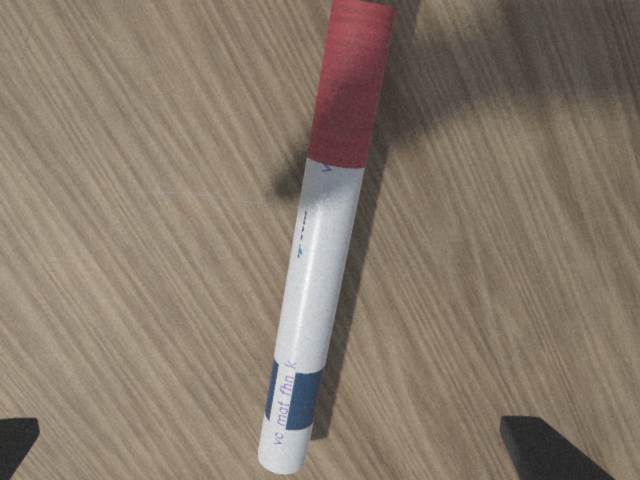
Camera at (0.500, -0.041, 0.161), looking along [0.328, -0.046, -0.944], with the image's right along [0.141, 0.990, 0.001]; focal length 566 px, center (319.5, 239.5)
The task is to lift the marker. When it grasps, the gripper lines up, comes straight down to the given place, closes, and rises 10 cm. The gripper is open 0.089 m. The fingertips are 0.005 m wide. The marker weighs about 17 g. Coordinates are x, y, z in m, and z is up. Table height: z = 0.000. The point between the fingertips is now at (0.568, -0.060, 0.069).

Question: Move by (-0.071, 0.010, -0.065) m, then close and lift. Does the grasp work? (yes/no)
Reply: yes

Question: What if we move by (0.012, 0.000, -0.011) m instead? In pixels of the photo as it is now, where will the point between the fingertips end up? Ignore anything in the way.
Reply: (283, 441)

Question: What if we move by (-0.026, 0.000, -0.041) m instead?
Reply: (265, 230)

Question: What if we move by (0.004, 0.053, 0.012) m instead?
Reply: (570, 451)

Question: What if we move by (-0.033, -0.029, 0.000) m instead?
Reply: (73, 290)

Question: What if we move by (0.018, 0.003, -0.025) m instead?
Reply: (301, 417)
